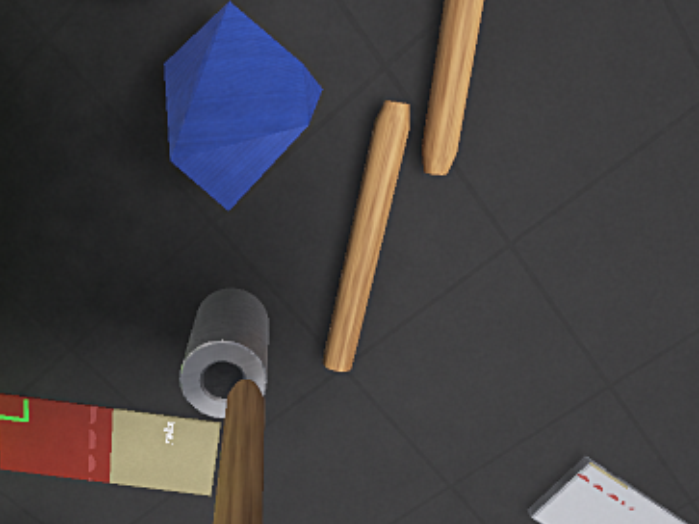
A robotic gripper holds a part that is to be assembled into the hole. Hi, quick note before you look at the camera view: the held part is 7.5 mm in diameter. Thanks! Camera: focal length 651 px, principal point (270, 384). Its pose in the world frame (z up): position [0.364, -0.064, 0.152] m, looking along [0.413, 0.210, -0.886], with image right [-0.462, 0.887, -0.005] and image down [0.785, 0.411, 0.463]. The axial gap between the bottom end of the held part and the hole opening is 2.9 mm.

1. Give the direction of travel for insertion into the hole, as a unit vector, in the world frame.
[0.00, 0.00, -1.00]

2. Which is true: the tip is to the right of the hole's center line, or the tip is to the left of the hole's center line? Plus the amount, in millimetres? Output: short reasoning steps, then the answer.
Tip at (246, 389), hole at (223, 381)
Gap along the axis ≈ 2.9 mm
Pushed straight in, it lands at (246, 383)
Its miss has a component of 23.8 px to the right
Scale that way ≈ 4.81 px/mm
Offset = 23.8 / 4.81 = 4.9 mm
So: right, 4.9 mm

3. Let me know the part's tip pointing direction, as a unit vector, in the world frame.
[-0.04, -0.03, -1.00]

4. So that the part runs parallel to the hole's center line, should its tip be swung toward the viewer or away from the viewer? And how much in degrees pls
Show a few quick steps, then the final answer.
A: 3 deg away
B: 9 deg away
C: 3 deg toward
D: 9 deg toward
If it were straight, the part would be seen about 28° from end-on
It's seen about 31° from end-on
Its rear end leans 31 - 28 = 3° away from the viewer, so its tip points toward the viewer
So: A

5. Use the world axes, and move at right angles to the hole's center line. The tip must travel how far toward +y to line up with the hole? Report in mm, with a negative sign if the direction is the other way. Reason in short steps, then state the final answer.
Move to the right ≈ -4.9 mm, along [-0.34, 0.94, 0.00]
Move away from the viewer ≈ 0.3 mm, along [0.94, 0.34, 0.00]
y: -4.9 × 0.94 + 0.3 × 0.34 = -4.5 mm
So: -4.5

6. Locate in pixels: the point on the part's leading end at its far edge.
(245, 400)

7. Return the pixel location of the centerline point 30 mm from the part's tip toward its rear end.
(240, 483)

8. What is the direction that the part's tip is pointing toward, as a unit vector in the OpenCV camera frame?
[0.00, -0.51, 0.86]

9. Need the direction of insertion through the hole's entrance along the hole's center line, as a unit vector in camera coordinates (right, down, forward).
[0.01, -0.46, 0.89]

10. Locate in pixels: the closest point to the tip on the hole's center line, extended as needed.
(222, 388)
